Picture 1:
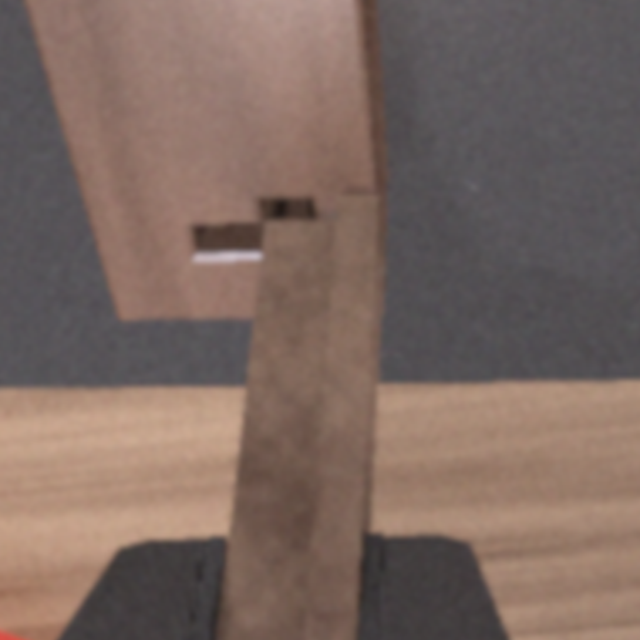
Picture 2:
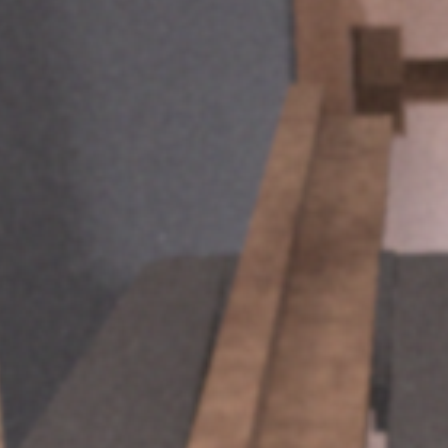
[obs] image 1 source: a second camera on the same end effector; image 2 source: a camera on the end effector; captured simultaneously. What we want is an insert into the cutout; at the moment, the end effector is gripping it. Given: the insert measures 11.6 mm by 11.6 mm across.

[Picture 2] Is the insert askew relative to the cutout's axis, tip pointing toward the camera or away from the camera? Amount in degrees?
0 degrees

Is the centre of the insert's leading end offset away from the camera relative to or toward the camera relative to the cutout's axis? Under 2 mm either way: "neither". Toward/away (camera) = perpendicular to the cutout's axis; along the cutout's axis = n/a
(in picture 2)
away

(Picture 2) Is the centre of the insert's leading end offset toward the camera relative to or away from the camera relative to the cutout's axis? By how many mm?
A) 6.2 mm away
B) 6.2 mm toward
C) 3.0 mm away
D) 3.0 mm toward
A
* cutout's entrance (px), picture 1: (255, 241)
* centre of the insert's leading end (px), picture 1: (324, 228)
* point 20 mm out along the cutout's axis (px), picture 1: (238, 403)
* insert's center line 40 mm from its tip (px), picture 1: (294, 598)
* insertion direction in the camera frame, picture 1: [-0.02, -0.74, 0.68]
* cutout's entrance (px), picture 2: (408, 81)
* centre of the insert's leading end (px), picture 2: (341, 130)
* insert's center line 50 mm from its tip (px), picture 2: (299, 378)
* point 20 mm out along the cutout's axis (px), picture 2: (401, 154)
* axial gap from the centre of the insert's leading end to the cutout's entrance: 2.4 mm
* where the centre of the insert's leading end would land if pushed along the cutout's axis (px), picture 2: (343, 121)
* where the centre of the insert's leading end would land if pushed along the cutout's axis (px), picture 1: (325, 210)
